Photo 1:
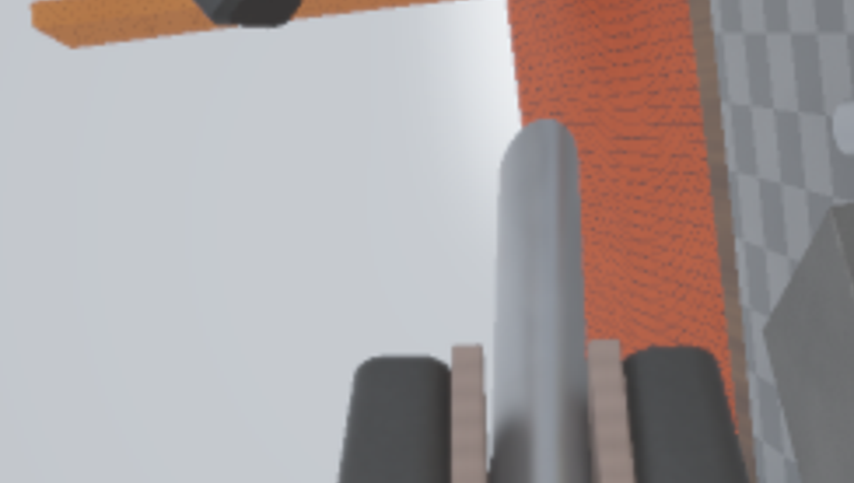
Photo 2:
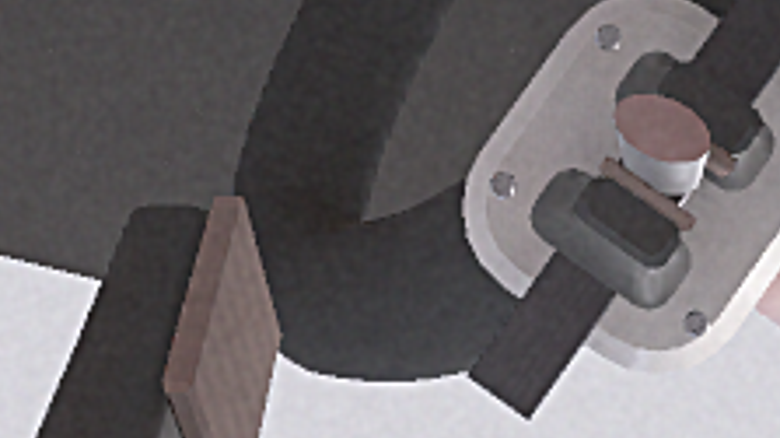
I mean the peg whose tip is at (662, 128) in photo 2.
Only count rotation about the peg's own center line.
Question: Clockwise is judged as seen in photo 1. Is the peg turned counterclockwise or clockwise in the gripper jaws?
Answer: clockwise

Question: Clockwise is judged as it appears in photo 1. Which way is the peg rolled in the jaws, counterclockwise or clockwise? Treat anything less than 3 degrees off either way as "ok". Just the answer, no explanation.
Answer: clockwise

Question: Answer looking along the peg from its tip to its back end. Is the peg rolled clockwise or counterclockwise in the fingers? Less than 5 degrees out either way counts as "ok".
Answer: counterclockwise

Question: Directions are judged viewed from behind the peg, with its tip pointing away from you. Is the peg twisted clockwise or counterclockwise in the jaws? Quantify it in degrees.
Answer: clockwise, 12 degrees
